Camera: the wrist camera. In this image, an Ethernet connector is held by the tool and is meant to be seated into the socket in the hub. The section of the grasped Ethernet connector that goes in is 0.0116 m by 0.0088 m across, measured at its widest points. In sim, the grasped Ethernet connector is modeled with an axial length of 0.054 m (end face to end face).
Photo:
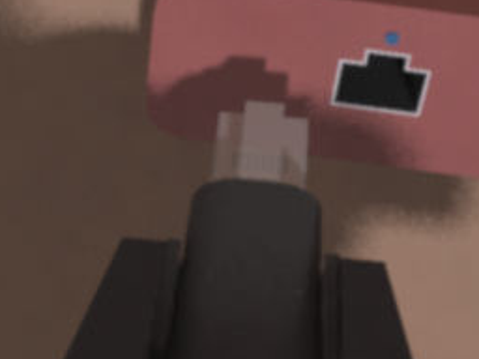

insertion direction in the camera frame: [0.09, -0.56, 0.82]
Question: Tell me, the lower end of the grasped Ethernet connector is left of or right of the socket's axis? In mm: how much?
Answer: left, 16 mm
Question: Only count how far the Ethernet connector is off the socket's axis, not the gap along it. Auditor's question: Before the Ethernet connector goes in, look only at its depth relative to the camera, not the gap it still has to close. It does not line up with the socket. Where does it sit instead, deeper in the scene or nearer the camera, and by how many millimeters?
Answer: Nearer the camera, 2 mm
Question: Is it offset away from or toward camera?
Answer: Toward
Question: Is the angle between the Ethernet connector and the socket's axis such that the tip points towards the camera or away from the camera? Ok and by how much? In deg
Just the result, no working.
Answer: towards, 3°
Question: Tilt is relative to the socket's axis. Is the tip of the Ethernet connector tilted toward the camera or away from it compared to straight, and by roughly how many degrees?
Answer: Toward the camera, 3°
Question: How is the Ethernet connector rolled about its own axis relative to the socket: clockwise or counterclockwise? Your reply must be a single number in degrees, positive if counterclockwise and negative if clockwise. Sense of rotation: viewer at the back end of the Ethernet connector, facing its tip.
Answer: 4
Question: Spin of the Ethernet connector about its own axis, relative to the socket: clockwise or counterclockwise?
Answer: counterclockwise
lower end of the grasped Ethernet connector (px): (262, 133)
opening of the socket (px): (380, 87)
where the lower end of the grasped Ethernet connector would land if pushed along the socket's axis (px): (266, 76)
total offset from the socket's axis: 16 mm
